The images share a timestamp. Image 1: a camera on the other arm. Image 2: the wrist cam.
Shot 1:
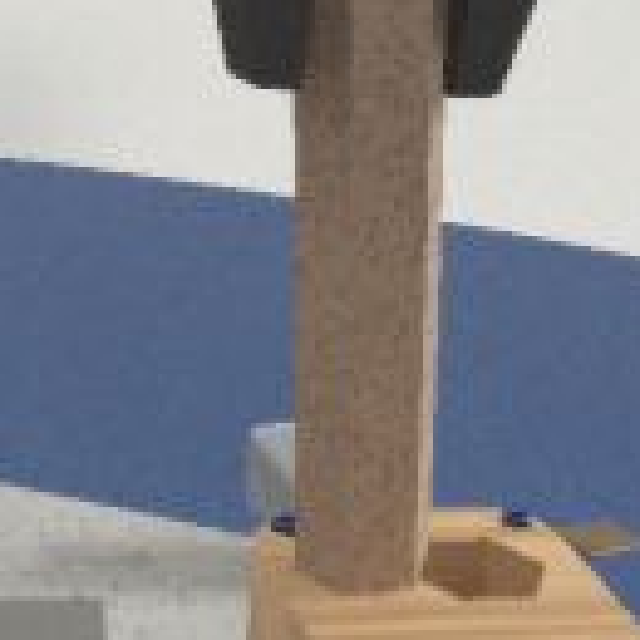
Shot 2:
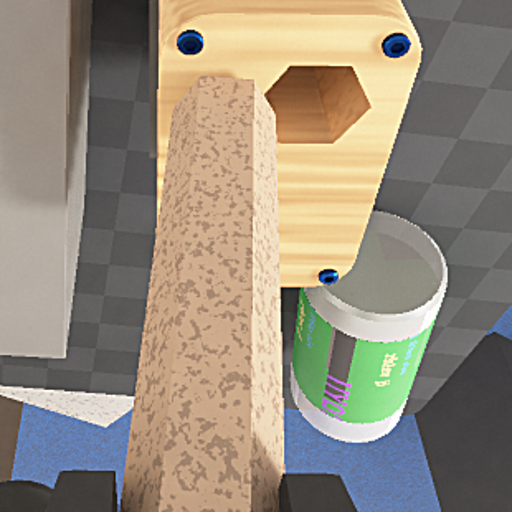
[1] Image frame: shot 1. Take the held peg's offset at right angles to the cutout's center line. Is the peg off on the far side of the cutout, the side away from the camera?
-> No

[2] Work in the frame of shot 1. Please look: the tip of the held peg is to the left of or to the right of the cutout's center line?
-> left

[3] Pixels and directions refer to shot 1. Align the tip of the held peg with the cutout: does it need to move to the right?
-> yes

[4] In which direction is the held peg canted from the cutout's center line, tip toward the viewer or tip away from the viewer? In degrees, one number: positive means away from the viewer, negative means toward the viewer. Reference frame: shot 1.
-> +5

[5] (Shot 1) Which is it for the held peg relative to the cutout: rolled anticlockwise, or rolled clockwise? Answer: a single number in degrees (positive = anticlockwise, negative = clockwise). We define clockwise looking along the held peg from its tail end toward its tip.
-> 0

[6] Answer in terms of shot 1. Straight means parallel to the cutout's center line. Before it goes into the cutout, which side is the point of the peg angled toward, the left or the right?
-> It's angled toward the right.
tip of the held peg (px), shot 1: (362, 564)
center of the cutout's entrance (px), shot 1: (474, 567)
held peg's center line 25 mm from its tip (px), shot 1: (366, 398)
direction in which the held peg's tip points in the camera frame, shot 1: [0.02, 0.82, 0.57]
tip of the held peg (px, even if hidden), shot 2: (224, 108)
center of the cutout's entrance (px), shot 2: (312, 106)
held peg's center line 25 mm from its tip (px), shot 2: (218, 215)
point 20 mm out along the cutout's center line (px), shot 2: (332, 184)
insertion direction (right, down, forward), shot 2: [0.01, -0.66, 0.76]
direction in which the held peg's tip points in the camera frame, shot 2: [0.11, -0.69, 0.71]
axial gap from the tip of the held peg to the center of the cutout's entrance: 1.0 mm
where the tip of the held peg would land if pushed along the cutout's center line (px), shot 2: (223, 105)
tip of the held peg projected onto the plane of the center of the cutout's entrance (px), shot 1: (361, 571)
